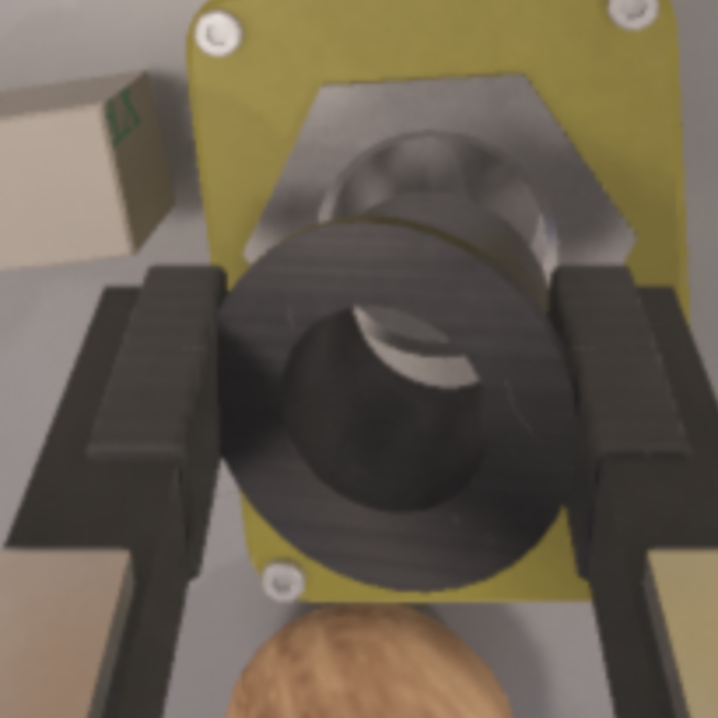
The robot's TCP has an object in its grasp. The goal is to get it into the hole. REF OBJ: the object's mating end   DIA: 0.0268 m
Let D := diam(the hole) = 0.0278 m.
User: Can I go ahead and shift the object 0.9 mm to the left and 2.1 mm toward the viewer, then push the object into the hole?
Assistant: No. Tilt the object's tail end 10 degrees to the right, pivoting on its leading end. Then make that move, and push it straight in.
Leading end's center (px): (436, 303)
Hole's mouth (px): (435, 246)
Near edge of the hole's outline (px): (446, 141)
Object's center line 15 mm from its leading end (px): (403, 367)
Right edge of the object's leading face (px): (552, 329)
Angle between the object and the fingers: 23 degrees
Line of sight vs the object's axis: 28 degrees
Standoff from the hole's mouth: 10.2 mm
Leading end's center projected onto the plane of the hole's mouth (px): (440, 263)
